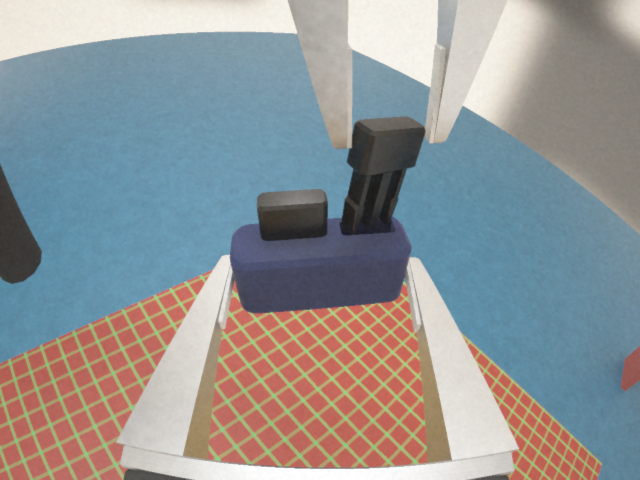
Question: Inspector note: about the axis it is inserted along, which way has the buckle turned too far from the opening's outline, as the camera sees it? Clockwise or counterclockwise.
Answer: counterclockwise
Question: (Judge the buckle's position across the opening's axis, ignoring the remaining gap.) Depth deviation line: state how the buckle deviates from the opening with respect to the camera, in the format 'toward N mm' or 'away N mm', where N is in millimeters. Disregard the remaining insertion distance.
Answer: toward 1.5 mm
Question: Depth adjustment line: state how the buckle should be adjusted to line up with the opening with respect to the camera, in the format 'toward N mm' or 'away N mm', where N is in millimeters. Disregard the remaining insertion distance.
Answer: away 1.5 mm
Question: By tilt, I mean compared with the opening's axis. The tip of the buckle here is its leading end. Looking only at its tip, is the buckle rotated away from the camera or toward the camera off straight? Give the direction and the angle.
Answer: Toward the camera, 2°
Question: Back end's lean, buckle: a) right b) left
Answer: a
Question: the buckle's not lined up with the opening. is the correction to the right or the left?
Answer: to the right
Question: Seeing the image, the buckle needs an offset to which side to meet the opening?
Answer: The right
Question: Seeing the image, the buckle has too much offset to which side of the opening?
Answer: The left
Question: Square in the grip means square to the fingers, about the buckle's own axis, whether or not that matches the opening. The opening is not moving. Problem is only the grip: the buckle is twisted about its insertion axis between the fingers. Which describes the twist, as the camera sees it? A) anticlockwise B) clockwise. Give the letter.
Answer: A
